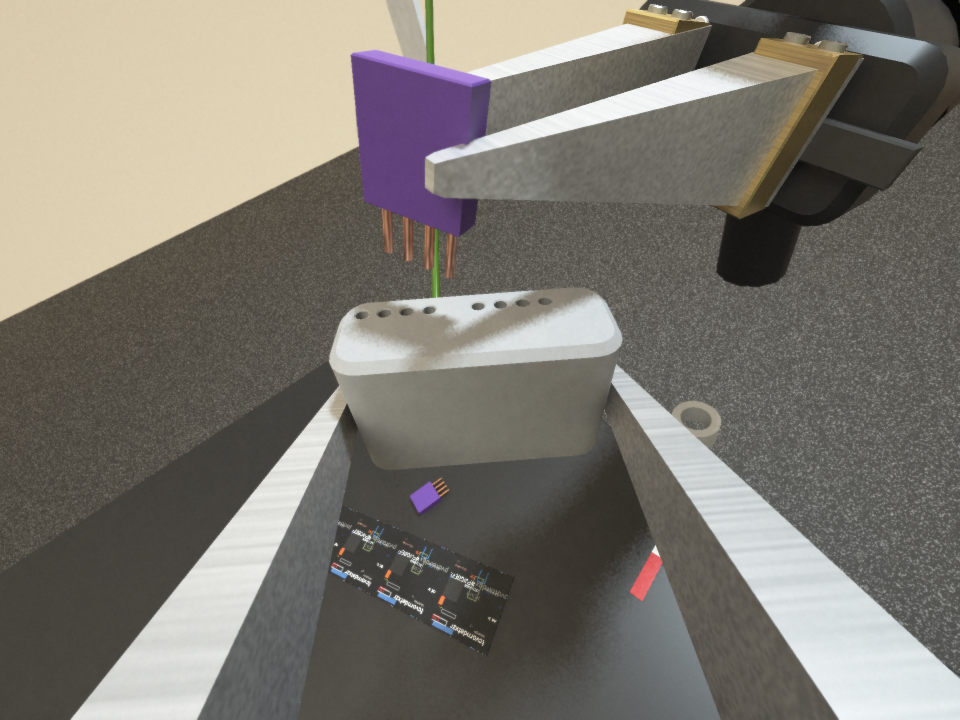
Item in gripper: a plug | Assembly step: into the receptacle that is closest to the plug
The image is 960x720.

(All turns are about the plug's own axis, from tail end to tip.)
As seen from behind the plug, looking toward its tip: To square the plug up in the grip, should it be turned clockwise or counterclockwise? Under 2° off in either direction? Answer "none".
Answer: clockwise
